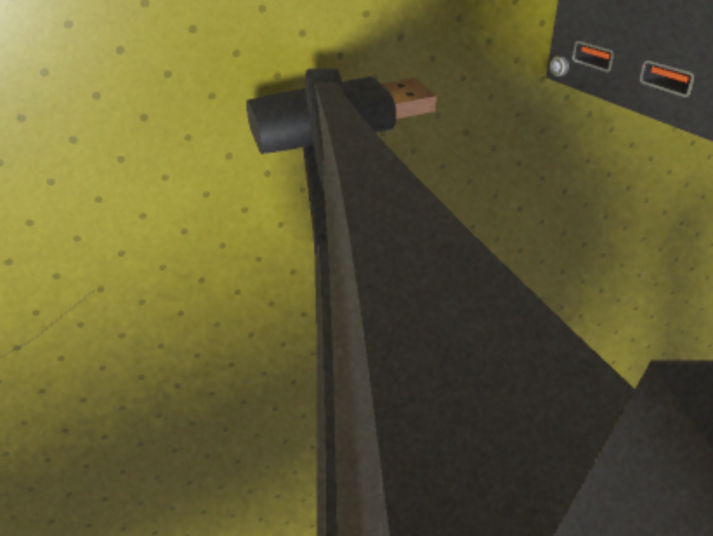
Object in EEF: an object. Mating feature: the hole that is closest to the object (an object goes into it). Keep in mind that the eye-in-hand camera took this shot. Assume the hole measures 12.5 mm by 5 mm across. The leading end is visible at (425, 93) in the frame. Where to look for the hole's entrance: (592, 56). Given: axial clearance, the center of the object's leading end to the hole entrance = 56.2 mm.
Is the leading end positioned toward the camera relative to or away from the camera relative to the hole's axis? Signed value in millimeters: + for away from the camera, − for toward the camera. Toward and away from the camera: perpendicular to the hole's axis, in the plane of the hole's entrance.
-3
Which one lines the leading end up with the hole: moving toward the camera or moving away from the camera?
away
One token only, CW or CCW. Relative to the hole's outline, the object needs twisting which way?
CCW
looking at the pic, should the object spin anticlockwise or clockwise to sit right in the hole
anticlockwise
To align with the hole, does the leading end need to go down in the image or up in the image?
up
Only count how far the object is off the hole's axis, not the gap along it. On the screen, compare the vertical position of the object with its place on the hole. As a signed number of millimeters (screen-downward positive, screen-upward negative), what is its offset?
+3 mm
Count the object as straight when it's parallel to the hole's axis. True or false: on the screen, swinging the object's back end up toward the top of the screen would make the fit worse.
False
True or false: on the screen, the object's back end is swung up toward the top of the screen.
False
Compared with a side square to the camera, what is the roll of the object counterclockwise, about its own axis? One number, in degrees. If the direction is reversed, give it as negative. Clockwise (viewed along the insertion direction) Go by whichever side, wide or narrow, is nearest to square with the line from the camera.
-30.8
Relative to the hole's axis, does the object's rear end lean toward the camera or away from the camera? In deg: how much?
away, 4.0°
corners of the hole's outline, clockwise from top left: (577, 42), (612, 52), (608, 70), (574, 59)
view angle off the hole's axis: 45.5°
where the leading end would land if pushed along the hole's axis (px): (601, 66)
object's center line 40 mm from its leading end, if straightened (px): (279, 116)
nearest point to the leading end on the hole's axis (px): (418, 82)
